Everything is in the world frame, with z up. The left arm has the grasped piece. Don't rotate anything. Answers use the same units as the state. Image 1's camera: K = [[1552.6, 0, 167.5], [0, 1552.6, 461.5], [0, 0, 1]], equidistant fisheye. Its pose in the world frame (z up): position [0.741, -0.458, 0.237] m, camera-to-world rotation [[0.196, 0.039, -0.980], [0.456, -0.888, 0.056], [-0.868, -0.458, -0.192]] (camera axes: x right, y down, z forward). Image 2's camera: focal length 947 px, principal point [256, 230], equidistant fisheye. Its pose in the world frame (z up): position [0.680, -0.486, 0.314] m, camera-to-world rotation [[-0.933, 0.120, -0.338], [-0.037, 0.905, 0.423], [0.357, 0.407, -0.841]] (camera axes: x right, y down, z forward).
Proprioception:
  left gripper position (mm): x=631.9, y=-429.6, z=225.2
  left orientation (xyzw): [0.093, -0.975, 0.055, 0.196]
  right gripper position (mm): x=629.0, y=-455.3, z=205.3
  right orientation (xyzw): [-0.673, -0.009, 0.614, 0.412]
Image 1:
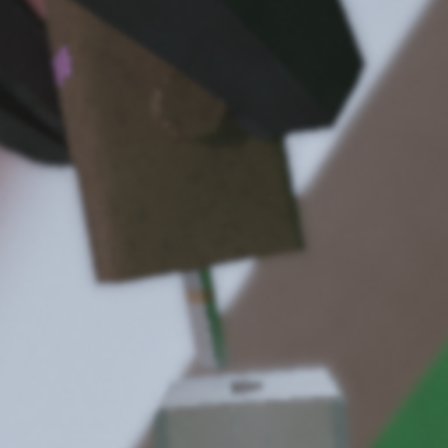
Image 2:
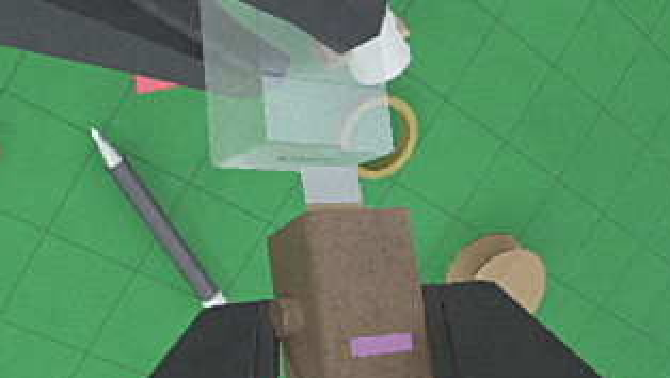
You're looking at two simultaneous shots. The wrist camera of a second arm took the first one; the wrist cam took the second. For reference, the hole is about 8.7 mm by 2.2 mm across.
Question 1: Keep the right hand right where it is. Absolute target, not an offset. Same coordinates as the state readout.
x=629.0, y=-455.3, z=205.3
